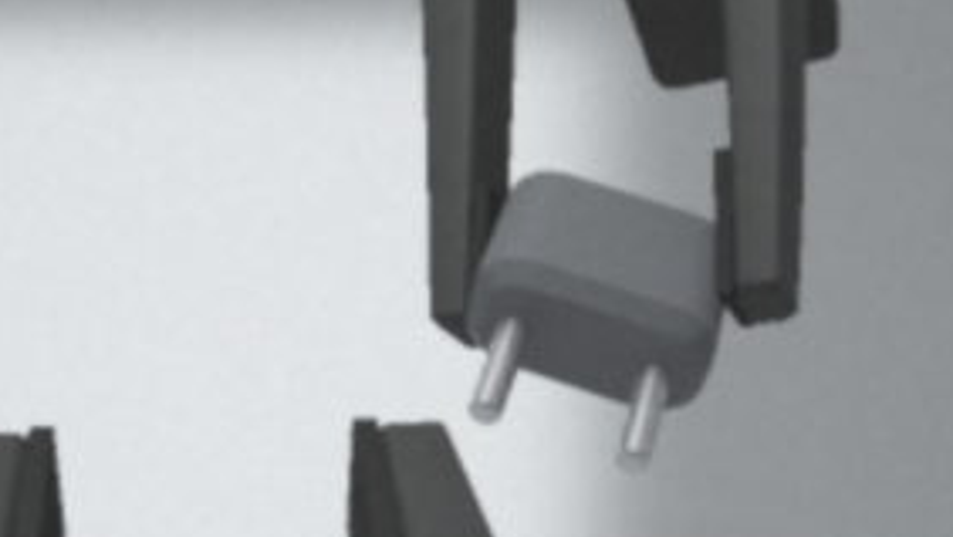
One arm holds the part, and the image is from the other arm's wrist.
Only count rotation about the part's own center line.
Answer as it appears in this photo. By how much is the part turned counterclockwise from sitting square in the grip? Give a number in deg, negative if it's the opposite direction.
-30.7
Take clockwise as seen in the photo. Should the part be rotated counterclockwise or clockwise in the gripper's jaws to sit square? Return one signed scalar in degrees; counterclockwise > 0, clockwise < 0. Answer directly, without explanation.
+30.7
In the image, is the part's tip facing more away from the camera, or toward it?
toward
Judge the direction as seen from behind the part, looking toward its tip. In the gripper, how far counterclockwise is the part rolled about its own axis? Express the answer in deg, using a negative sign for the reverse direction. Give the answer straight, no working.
+30.7
